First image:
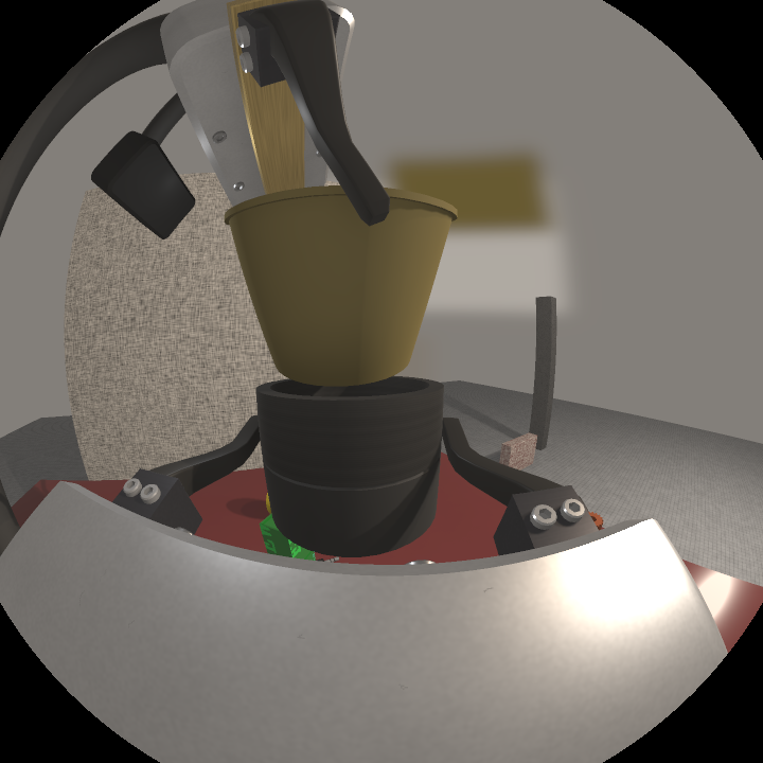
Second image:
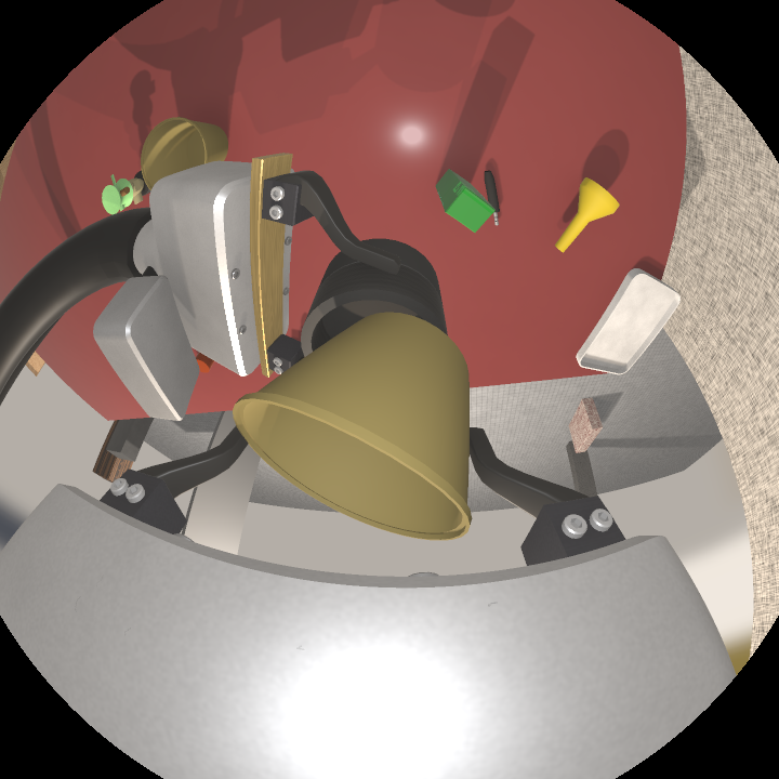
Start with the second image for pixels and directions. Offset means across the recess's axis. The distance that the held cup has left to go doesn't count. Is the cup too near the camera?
Yes
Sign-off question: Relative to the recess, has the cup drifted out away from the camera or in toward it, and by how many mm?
In toward the camera, 1.7 mm
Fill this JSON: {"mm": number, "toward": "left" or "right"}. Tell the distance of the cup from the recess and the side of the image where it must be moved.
{"mm": 12.8, "toward": "left"}
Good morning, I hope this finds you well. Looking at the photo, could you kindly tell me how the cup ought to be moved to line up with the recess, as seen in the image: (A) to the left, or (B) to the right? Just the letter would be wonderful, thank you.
A
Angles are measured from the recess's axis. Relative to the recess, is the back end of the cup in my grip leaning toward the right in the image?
No
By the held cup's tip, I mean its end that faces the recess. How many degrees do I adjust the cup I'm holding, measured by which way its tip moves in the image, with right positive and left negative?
-20°
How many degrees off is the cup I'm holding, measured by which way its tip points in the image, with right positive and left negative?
20°
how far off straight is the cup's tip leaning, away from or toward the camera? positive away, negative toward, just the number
+3°
